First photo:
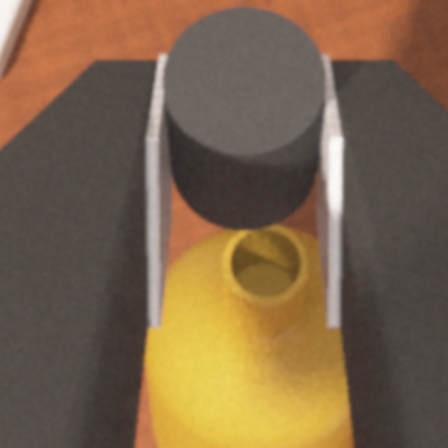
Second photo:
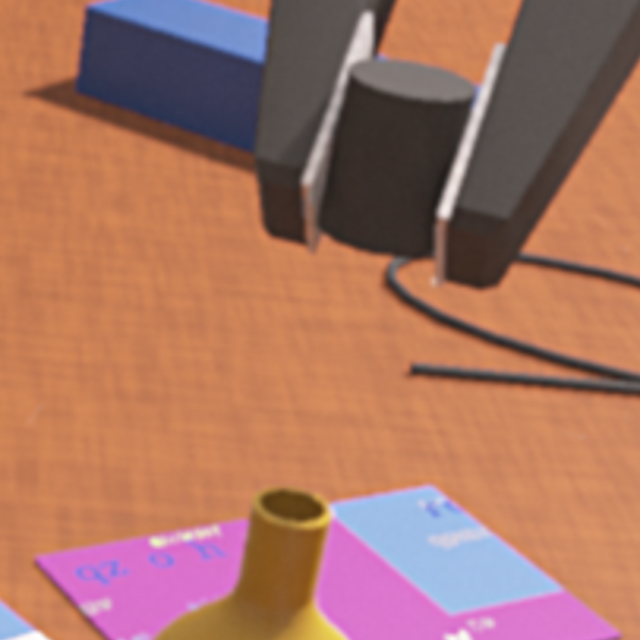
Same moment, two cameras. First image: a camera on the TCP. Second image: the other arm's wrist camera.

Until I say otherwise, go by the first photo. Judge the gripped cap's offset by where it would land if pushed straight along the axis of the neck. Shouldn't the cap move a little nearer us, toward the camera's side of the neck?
No
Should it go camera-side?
No.
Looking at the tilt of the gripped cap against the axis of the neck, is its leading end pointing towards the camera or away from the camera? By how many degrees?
1 deg away
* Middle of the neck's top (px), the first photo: [265, 263]
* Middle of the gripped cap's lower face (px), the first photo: [244, 161]
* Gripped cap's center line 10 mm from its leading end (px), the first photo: [244, 118]
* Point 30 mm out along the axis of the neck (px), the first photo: [272, 156]
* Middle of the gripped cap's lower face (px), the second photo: [377, 234]
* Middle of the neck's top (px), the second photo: [292, 505]
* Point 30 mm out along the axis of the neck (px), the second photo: [337, 280]
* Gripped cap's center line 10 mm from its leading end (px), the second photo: [396, 150]
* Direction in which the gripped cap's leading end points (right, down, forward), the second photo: [-0.12, 0.85, 0.51]
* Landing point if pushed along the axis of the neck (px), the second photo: [321, 501]
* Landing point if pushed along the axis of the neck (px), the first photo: [240, 287]
